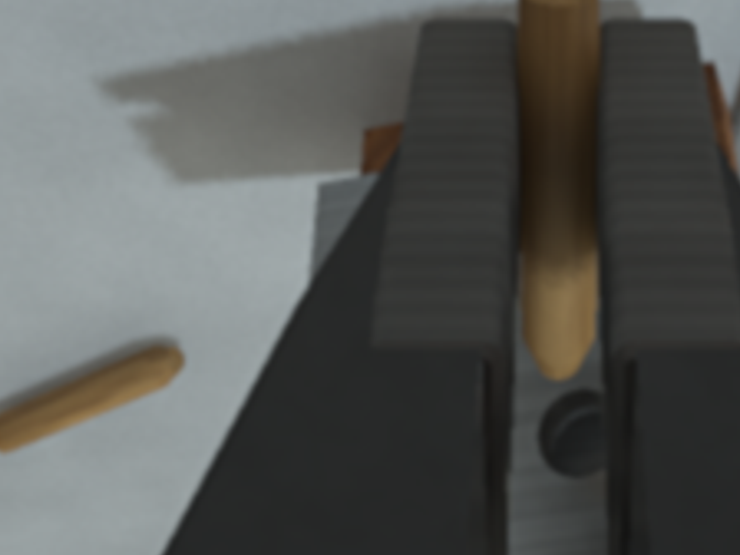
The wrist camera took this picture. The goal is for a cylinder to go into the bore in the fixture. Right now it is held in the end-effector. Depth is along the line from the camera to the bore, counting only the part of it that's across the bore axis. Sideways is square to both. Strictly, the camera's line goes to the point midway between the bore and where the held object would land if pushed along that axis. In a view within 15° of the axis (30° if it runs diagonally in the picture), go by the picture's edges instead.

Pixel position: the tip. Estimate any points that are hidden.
[558, 362]

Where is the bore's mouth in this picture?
[579, 432]

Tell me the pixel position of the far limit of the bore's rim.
[558, 396]

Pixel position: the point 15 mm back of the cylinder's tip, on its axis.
[558, 189]

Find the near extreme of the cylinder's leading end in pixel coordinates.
[568, 377]

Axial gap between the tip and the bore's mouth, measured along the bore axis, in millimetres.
5.9 mm

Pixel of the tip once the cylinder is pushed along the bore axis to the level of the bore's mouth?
[579, 398]

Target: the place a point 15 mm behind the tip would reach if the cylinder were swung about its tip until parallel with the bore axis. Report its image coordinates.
[495, 256]

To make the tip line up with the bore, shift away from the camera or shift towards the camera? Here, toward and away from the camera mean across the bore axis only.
Towards

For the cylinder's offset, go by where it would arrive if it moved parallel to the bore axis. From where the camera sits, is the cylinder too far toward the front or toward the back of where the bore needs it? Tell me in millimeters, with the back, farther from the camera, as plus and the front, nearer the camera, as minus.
+2.1 mm

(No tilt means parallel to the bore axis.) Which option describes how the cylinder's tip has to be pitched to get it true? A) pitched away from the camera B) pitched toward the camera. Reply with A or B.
A

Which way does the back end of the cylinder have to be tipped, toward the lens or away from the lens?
Toward the lens
